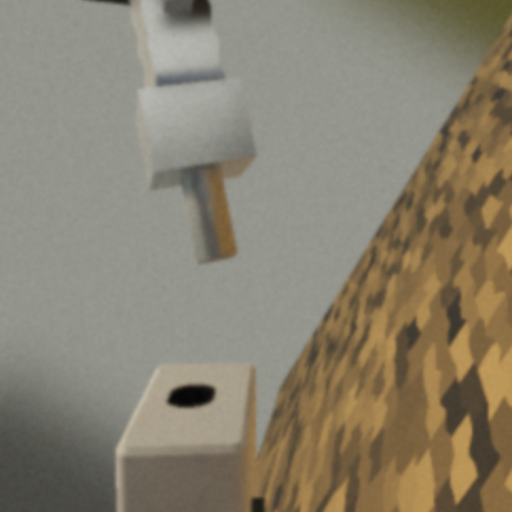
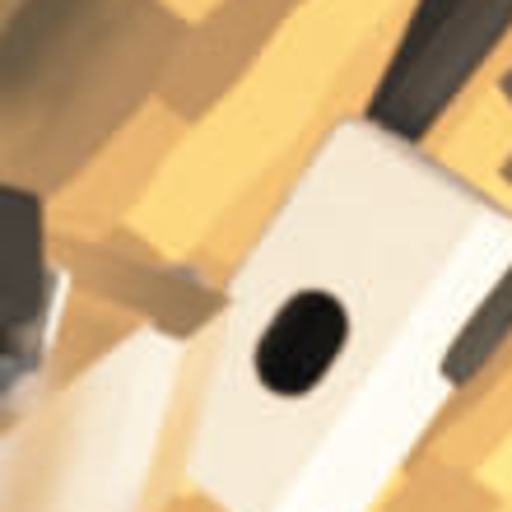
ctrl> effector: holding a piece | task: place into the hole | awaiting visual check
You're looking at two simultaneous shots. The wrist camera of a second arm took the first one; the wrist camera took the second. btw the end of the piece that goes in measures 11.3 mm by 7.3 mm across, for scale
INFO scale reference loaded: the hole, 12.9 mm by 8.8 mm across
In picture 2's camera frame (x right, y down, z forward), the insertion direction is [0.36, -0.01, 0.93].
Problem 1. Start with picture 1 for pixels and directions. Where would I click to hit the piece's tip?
(217, 259)

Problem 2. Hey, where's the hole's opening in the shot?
(191, 395)

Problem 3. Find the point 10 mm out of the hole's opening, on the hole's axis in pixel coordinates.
(191, 344)

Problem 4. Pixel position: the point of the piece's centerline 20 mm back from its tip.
(197, 156)

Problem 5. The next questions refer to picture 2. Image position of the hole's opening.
(301, 343)

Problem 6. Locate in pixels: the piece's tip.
(173, 315)

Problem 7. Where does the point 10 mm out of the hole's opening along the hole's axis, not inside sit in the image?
(272, 339)

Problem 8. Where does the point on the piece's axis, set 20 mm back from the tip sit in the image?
(101, 372)

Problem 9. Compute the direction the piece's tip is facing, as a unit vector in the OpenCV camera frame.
[0.32, -0.32, 0.89]

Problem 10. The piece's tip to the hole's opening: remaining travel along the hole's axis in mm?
25.9 mm

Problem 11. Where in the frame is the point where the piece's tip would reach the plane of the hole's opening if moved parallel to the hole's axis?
(258, 328)

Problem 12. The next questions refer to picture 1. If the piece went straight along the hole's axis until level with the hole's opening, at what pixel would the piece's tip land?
(218, 392)

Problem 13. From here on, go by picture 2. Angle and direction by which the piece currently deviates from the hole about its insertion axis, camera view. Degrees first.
14° counterclockwise

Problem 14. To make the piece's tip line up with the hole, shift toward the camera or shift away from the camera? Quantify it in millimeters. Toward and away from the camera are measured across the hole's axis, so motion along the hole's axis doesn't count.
5.1 mm toward

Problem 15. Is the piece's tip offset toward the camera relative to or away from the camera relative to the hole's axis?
Away

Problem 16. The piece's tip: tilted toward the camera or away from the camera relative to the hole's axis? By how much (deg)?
4° away

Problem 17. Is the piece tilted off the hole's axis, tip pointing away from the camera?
Yes

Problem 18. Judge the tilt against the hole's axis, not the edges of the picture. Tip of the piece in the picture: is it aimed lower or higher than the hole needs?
higher

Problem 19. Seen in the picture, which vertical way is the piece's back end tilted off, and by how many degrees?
Down, 17°
